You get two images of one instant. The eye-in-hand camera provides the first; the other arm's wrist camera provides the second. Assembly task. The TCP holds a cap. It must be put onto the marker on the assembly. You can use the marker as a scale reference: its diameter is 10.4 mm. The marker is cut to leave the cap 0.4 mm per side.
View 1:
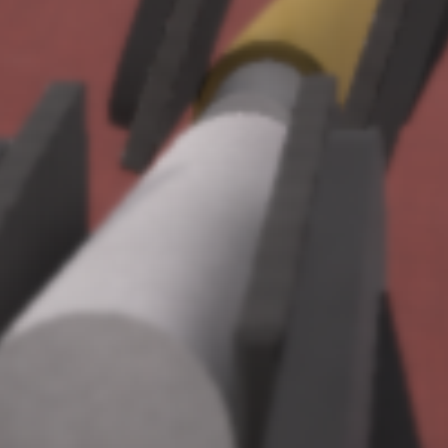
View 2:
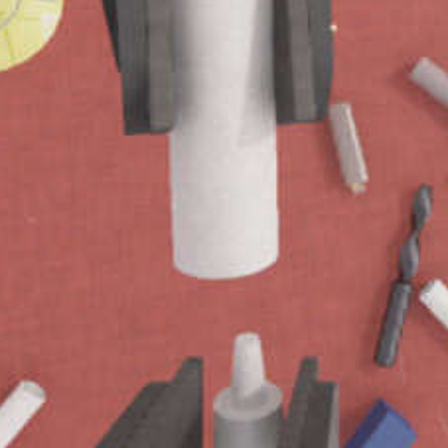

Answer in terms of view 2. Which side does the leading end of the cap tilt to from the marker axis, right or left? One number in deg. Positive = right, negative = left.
0

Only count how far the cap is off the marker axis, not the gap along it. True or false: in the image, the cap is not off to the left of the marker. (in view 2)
False

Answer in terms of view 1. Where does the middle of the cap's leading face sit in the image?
(238, 208)

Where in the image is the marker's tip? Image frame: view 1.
(229, 172)

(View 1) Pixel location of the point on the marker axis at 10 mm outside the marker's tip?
(209, 202)

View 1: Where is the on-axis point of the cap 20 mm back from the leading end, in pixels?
(191, 290)

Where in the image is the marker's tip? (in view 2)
(247, 339)

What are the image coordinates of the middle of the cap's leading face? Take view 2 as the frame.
(226, 258)

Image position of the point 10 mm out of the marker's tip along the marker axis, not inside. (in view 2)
(245, 269)

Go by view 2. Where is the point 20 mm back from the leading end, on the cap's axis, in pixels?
(222, 111)

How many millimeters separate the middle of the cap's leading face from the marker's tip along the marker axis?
12 mm

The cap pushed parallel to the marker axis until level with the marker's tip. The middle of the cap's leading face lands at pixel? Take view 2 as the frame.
(229, 342)

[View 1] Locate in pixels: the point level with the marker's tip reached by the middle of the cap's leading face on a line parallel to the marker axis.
(259, 172)

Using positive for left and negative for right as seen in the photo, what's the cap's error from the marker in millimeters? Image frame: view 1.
-2 mm

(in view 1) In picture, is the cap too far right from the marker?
Yes
